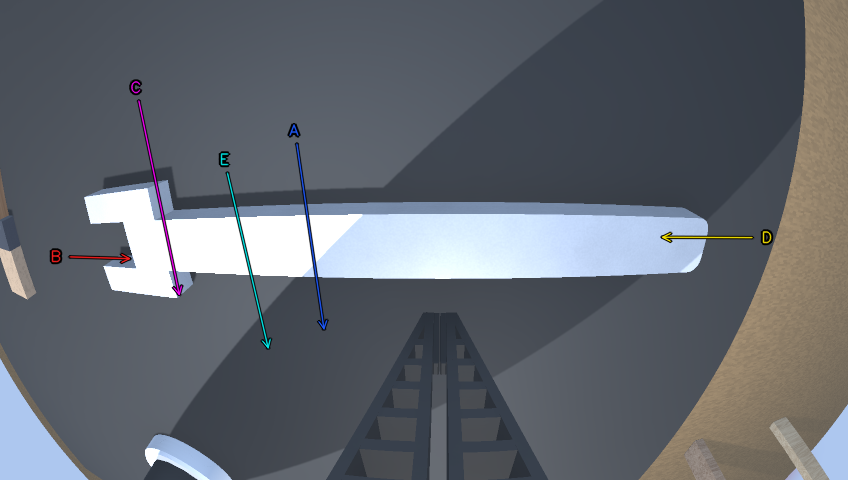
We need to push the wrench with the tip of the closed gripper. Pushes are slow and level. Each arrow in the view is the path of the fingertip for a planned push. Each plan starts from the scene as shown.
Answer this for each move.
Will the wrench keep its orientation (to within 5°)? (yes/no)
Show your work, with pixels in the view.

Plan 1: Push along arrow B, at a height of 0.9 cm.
Center of mass: (317, 239)
Path: (69, 256) to (129, 258)
Looking along the push, its line passes 0.8 cm right of the center of mass.
The fingertip meets that side 34° from head-on, so it slides along it, and the force ends up near the center of mass.
Answer: yes

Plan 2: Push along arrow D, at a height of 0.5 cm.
Center of mass: (317, 239)
Path: (752, 237) to (662, 237)
The line of the push goes through the center of mass.
That leaves almost no lever to turn it.
Answer: yes
